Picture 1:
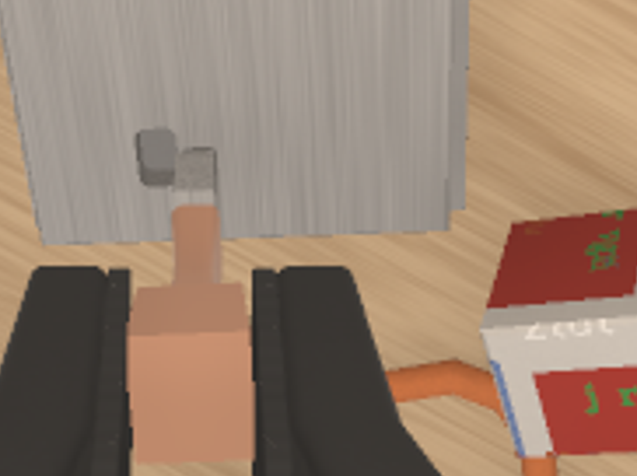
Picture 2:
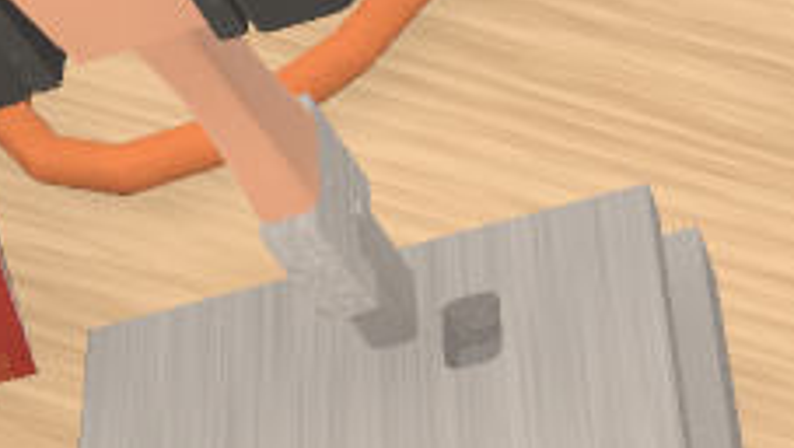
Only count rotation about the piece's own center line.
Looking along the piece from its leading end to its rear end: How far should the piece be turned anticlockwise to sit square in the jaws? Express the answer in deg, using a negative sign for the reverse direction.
4
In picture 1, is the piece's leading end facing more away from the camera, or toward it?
away
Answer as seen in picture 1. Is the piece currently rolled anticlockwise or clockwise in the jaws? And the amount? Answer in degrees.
anticlockwise, 4 degrees
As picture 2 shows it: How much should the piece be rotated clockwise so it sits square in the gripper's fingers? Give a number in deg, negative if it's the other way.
4
